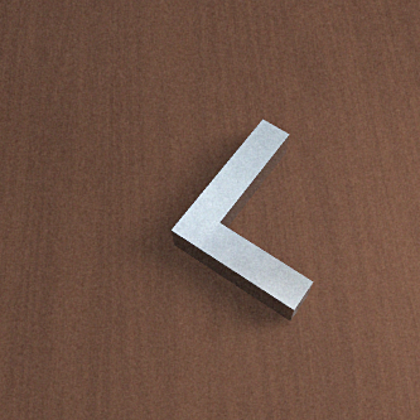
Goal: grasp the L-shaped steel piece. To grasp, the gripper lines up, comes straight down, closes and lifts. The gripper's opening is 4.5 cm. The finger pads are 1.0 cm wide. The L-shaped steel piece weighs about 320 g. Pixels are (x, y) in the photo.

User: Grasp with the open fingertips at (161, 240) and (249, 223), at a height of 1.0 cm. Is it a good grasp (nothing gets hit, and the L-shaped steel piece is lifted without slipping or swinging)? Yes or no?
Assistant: Yes
